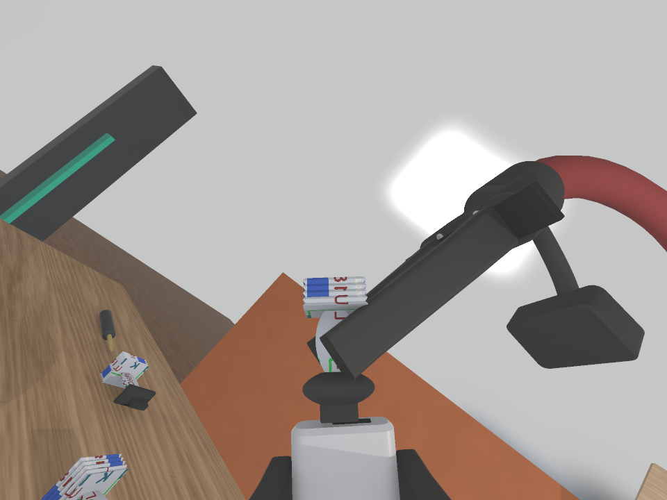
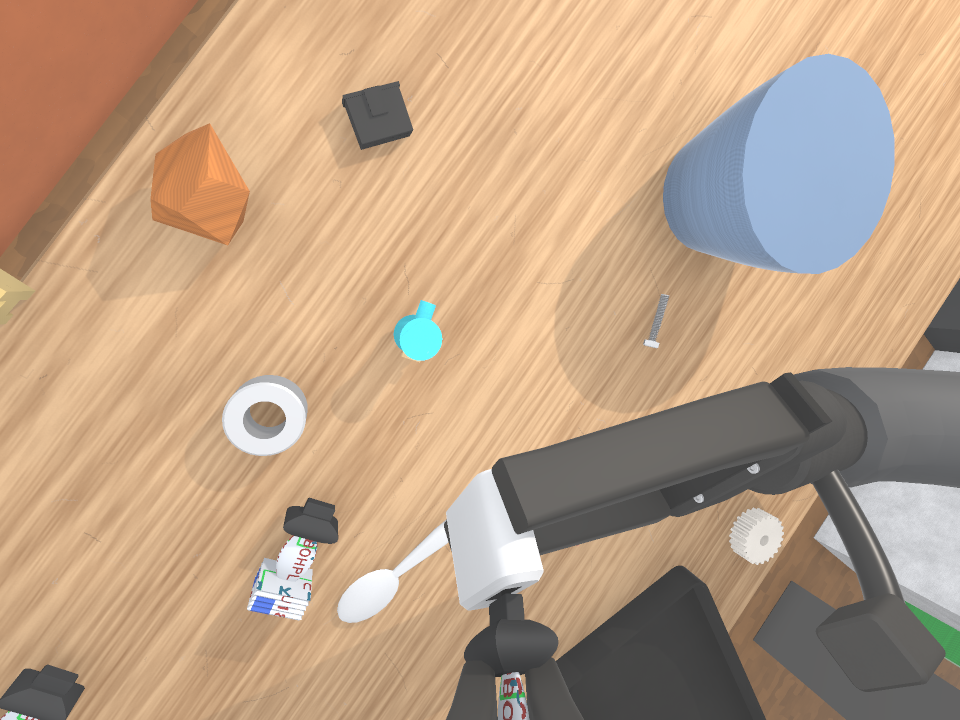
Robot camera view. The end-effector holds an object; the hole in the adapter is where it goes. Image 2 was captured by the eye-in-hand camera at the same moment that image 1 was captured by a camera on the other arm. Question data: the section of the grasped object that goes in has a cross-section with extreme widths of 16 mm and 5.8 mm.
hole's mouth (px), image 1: (351, 421)
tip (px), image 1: (339, 421)
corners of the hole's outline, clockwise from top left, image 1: (332, 420), (369, 418), (371, 422), (332, 424)
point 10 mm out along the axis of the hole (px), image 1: (350, 396)
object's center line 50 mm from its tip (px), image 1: (334, 304)
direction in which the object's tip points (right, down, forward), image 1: [0.04, 0.92, -0.39]
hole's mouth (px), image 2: (503, 594)
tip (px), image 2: (505, 599)
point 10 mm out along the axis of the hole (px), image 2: (510, 631)
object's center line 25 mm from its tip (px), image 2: (511, 698)
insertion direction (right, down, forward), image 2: [-0.19, -0.80, 0.57]
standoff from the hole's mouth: 0.9 mm
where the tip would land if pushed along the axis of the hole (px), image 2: (504, 596)
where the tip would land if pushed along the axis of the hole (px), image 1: (339, 424)
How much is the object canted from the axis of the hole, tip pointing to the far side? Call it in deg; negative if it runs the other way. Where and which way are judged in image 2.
5
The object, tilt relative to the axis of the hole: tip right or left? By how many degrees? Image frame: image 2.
right, 9°
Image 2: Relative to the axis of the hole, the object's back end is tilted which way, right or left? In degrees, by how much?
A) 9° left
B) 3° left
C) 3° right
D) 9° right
A
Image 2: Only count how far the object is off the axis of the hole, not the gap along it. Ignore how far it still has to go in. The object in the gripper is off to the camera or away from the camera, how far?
Away from the camera, 5.8 mm.
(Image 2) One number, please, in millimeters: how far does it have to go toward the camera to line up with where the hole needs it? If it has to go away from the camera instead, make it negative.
+5.8 mm
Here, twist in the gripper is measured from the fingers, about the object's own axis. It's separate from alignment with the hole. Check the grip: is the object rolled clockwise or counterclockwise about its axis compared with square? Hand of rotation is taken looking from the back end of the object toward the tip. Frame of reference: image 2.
clockwise
